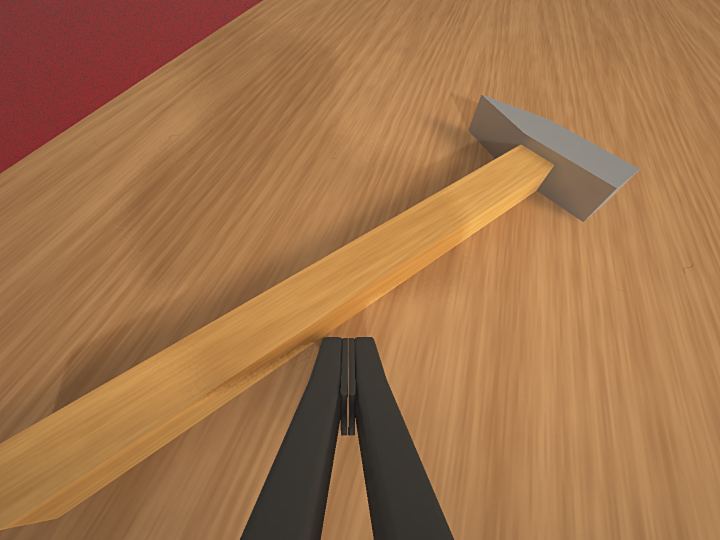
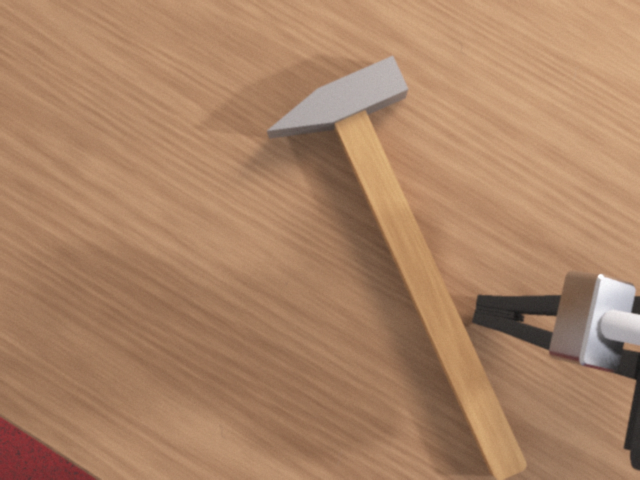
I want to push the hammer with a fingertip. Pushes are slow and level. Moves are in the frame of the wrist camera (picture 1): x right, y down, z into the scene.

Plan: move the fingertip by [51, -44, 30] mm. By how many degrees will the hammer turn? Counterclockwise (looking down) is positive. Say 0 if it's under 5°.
0
